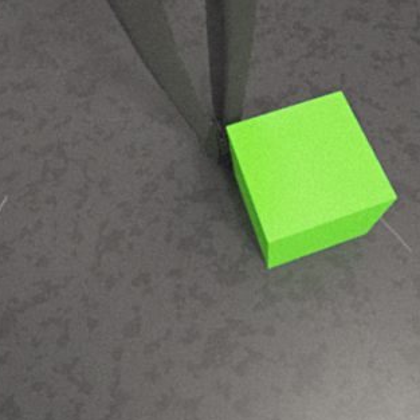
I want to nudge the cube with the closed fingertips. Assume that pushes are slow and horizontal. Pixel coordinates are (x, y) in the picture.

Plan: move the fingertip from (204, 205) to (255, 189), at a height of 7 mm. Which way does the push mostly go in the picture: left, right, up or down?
right

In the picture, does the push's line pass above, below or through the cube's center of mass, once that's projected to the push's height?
Above it

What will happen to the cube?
It slides, and turns clockwise by about 10° (seen from above).
